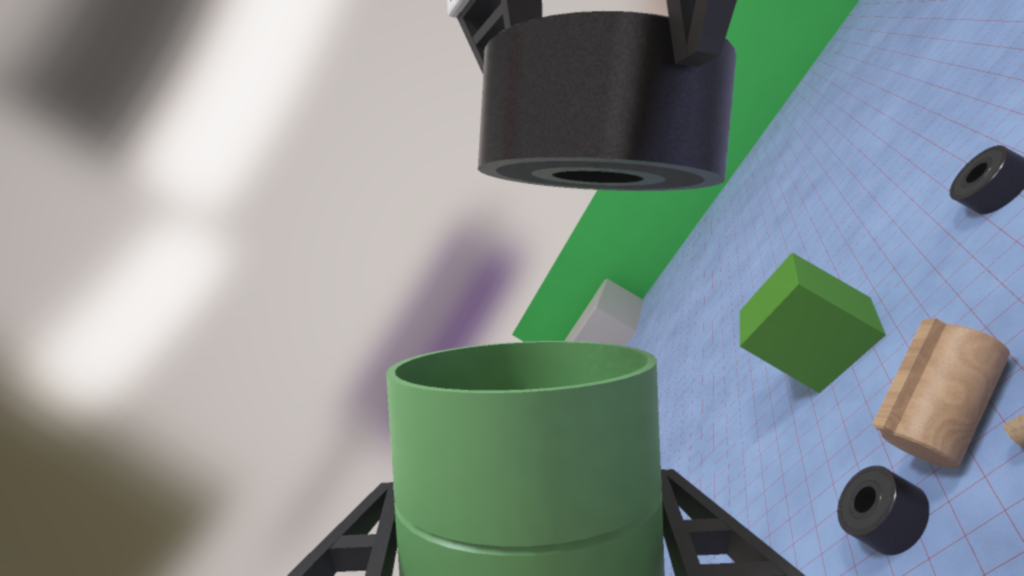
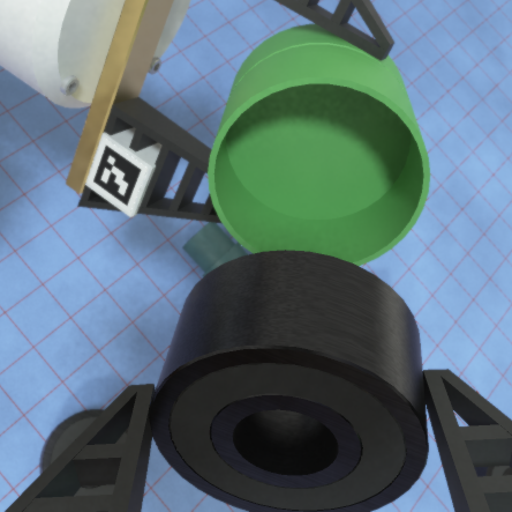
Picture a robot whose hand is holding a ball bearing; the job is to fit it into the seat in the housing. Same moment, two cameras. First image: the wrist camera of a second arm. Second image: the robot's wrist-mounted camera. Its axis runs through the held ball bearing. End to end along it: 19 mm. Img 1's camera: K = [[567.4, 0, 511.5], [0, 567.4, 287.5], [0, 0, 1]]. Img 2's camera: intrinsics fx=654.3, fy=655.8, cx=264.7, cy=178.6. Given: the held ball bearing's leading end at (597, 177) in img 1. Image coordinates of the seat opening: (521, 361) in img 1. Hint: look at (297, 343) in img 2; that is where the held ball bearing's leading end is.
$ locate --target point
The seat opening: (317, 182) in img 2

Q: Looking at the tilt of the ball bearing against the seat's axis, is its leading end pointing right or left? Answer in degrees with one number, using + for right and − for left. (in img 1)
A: -6.7
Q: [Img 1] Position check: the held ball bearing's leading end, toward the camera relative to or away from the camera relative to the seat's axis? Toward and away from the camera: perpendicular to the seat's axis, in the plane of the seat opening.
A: away
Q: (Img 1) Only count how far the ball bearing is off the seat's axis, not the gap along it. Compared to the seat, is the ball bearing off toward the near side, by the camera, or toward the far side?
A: Toward the far side, 4.2 mm.
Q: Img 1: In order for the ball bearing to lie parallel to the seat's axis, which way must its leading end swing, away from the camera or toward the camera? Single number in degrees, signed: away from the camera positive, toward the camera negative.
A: -0.8
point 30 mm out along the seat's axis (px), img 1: (511, 177)
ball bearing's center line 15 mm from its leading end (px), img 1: (604, 85)
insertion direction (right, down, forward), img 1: [0.05, 1.00, 0.05]
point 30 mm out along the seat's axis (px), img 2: (318, 275)
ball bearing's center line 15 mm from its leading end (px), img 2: (288, 420)
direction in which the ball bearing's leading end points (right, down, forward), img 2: [0.13, -0.55, 0.82]
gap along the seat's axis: 29.8 mm
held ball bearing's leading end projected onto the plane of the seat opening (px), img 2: (300, 243)
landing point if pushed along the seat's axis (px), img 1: (604, 353)
